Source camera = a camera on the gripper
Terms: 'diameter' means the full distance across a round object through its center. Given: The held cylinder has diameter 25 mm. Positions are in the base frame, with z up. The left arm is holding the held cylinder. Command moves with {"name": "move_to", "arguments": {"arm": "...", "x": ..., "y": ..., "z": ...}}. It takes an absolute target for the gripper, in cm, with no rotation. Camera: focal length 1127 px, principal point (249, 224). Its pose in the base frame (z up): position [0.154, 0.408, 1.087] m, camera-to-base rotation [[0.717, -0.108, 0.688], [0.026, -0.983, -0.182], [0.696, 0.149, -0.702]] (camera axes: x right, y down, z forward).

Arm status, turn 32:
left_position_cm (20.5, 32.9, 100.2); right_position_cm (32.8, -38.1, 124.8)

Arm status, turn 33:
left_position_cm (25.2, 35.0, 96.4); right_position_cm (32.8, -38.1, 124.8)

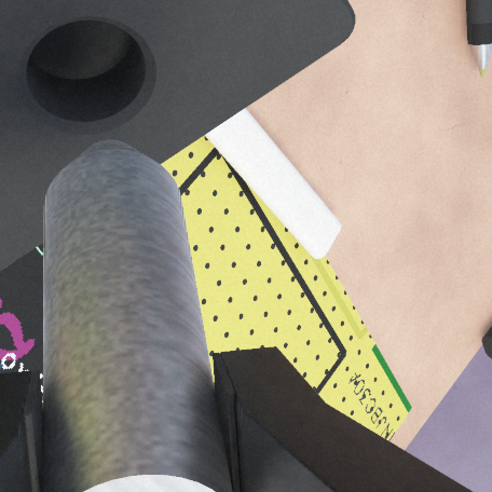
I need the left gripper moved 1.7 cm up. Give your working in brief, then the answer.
Now at (25.2, 35.0, 96.4)
Move by (0.0, 0.0, 1.7)
x: 25.2 + 0.0 = 25.2
y: 35.0 + 0.0 = 35.0
z: 96.4 + 1.7 = 98.1
=> {"name": "move_to", "arguments": {"arm": "left", "x": 25.2, "y": 35.0, "z": 98.1}}

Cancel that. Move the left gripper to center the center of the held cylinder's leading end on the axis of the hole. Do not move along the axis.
{"name": "move_to", "arguments": {"arm": "left", "x": 25.1, "y": 35.1, "z": 96.4}}
